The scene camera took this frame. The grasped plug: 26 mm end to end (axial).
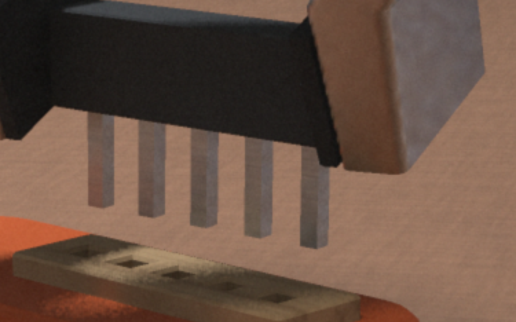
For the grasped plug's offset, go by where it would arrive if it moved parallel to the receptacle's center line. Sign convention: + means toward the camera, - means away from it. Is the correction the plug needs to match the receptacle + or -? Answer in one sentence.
The correction is +.
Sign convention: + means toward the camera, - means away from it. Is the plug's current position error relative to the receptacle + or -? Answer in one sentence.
The error is -.
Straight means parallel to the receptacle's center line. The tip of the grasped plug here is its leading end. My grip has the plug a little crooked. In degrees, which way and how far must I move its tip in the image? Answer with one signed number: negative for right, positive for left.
-2°
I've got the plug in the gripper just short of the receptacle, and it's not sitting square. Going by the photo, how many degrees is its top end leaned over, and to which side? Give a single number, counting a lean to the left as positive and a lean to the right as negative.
-2°
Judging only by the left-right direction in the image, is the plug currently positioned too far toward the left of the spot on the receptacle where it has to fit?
No
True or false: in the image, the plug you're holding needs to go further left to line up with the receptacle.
True
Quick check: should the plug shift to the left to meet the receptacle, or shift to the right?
It should shift to the left.
